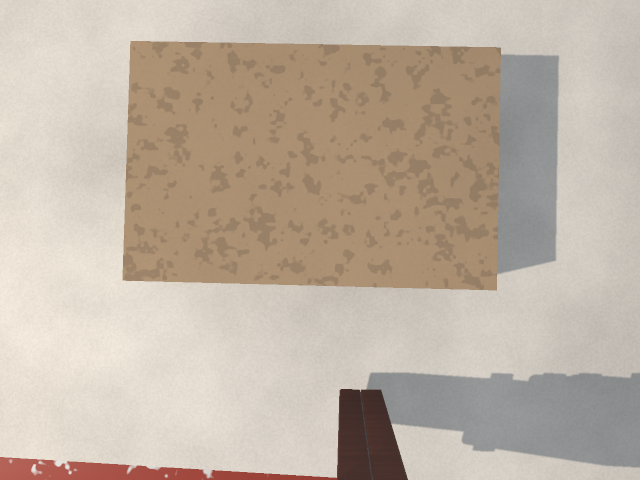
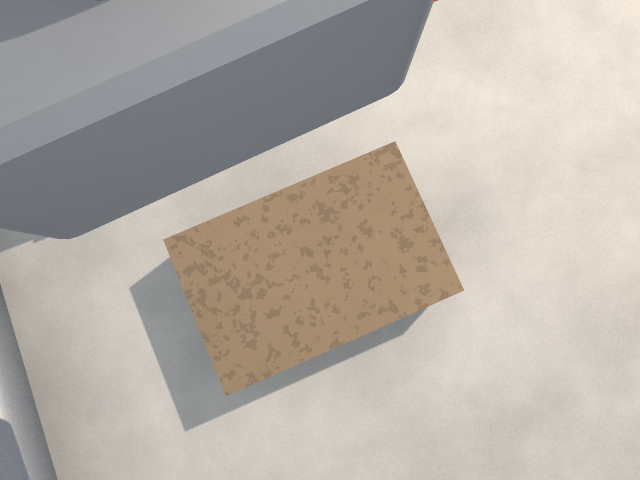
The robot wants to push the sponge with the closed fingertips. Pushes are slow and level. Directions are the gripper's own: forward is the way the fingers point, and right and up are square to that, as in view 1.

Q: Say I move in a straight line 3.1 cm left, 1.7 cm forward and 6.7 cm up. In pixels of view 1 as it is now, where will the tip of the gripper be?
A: (259, 186)

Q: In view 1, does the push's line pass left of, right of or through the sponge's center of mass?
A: Left of it

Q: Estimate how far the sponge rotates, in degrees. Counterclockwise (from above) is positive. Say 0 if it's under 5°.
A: -20
